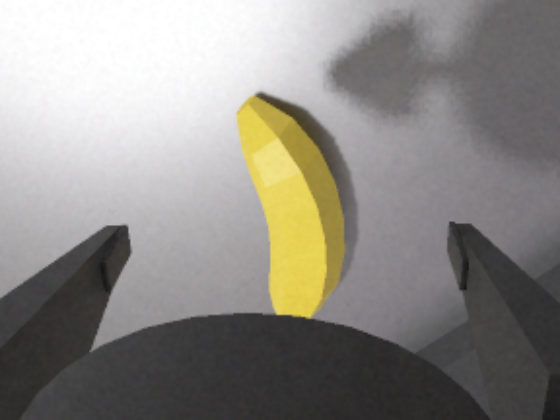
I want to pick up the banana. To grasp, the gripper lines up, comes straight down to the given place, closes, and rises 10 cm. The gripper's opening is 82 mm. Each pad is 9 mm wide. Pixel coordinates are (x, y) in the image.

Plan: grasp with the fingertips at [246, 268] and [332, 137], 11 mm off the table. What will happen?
It's held firmly, and lifts cleanly.
